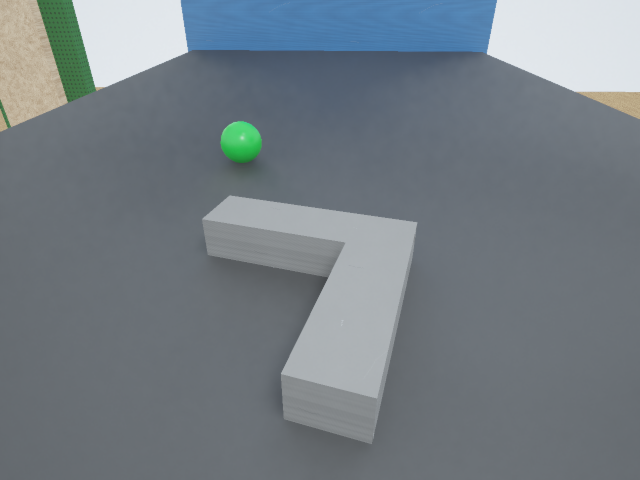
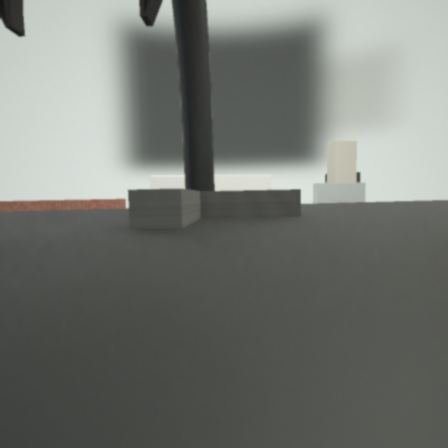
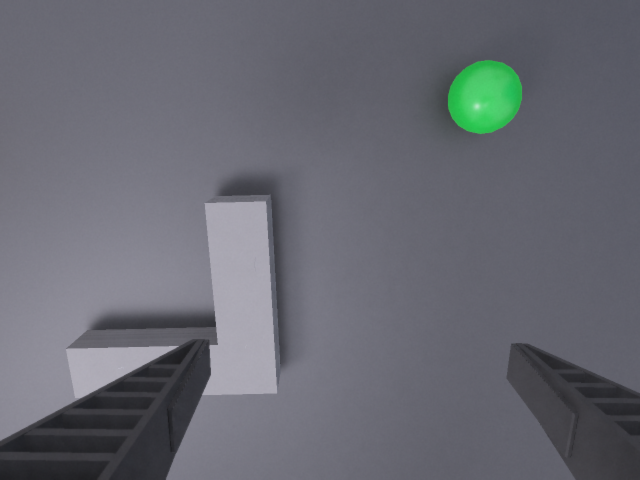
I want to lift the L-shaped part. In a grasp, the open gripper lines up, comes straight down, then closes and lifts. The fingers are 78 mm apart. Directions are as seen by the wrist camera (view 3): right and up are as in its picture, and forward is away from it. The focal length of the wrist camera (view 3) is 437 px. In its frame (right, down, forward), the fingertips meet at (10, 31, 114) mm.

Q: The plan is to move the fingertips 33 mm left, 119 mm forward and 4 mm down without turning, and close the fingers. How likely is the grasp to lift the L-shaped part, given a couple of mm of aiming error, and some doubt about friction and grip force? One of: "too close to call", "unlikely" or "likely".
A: likely

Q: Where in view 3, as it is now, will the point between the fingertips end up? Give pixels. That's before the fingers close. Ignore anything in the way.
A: (276, 305)

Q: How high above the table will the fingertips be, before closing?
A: 4 mm

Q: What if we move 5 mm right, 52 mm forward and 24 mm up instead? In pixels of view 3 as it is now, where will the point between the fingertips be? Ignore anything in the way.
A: (360, 257)

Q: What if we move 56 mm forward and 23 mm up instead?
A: (346, 260)
